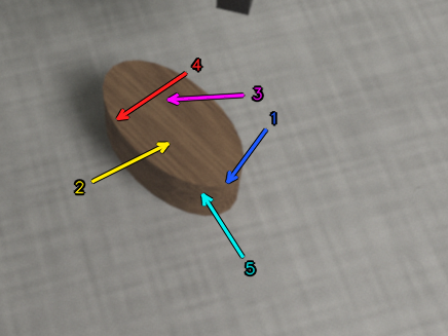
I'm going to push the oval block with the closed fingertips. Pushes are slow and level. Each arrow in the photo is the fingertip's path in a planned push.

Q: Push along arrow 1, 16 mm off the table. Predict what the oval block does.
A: It slides, and turns clockwise by about 25° (seen from above).
